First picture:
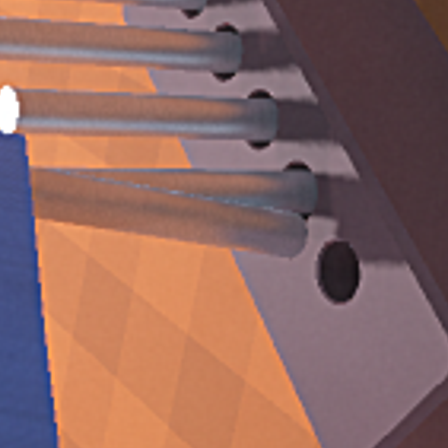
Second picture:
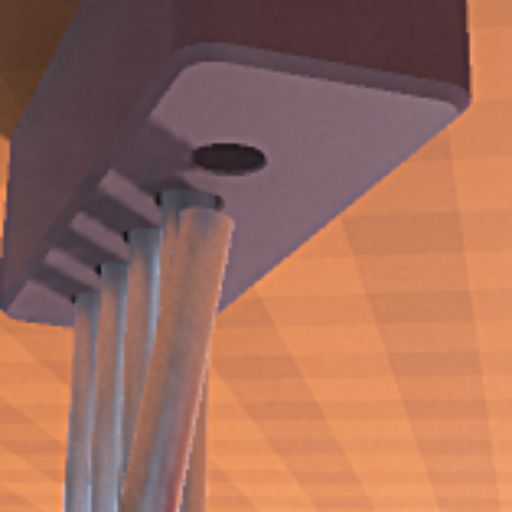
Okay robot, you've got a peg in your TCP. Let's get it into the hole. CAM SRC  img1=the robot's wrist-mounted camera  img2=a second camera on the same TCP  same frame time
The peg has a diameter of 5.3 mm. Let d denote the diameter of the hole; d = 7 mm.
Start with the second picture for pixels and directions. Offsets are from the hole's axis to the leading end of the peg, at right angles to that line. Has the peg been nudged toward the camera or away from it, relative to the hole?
Away from it
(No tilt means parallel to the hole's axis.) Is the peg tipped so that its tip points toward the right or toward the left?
Its tip points toward the right.
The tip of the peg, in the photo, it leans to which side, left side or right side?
right
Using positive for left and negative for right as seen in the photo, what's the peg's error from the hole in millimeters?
+1.8 mm
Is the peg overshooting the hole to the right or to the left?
left
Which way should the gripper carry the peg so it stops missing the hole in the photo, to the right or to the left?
It should carry it to the right.
